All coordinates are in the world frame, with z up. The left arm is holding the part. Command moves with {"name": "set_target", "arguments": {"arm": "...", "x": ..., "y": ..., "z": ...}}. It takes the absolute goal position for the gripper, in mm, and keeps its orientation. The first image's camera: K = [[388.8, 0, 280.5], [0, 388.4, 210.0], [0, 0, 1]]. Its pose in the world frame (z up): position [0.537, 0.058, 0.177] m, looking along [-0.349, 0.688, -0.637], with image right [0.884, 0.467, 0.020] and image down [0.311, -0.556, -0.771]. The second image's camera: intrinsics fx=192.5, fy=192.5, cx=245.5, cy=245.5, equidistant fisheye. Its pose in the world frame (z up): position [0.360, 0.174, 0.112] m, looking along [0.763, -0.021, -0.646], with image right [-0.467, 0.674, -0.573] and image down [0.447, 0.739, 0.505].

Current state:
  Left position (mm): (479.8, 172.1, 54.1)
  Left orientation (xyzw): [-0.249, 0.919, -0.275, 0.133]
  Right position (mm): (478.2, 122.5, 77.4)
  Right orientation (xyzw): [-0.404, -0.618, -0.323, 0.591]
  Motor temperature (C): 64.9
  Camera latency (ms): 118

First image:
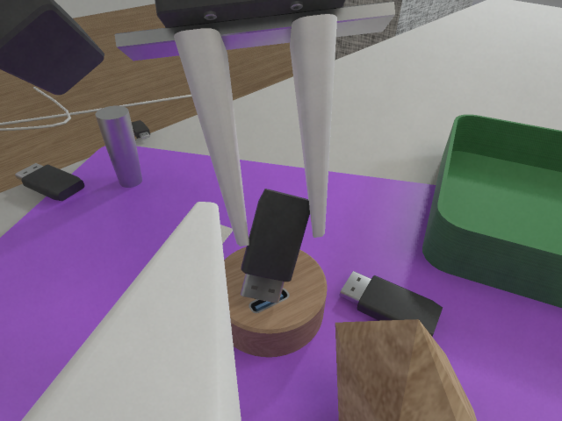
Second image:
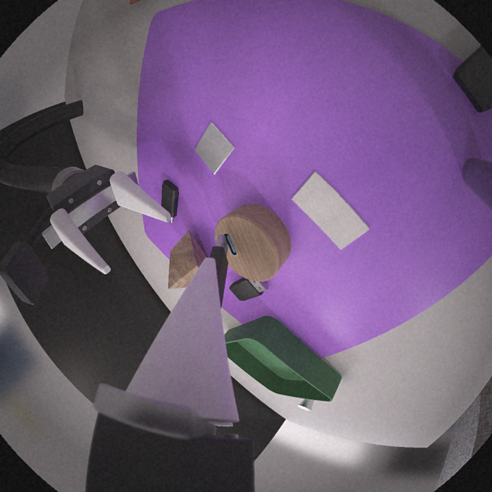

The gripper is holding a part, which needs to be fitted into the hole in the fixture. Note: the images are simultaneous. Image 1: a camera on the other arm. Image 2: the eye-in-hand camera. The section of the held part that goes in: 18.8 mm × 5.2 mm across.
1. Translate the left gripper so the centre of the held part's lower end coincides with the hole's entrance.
{"name": "set_target", "arguments": {"arm": "left", "x": 482.6, "y": 176.7, "z": 48.8}}
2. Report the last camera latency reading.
118 ms
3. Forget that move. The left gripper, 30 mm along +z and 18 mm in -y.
{"name": "set_target", "arguments": {"arm": "left", "x": 479.8, "y": 154.1, "z": 84.1}}
